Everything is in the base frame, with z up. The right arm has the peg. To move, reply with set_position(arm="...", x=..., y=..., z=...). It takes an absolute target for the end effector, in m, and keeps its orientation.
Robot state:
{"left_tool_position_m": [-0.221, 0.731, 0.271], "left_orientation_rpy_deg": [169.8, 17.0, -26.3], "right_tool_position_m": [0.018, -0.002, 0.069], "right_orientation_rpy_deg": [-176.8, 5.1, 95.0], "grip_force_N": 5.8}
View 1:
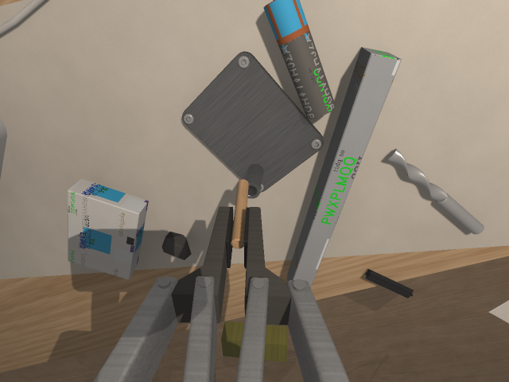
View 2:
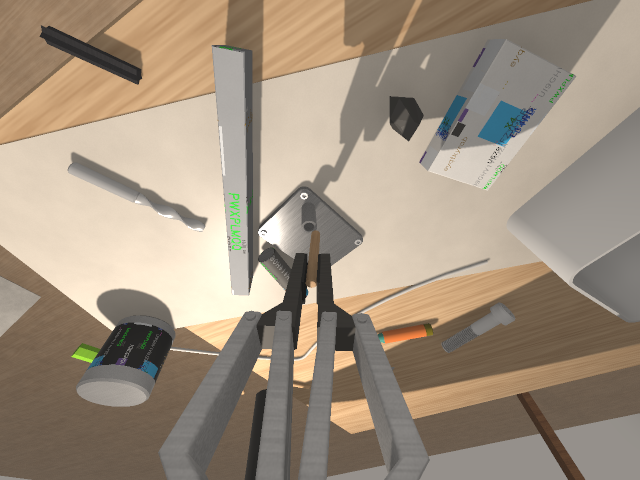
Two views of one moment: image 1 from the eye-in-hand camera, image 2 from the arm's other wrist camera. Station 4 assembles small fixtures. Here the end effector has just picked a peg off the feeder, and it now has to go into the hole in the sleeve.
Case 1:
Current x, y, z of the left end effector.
[-0.221, 0.731, 0.271]

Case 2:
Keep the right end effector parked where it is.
set_position(arm="right", x=0.018, y=-0.002, z=0.069)

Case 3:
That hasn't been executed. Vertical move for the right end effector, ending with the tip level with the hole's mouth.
set_position(arm="right", x=0.018, y=-0.002, z=0.069)
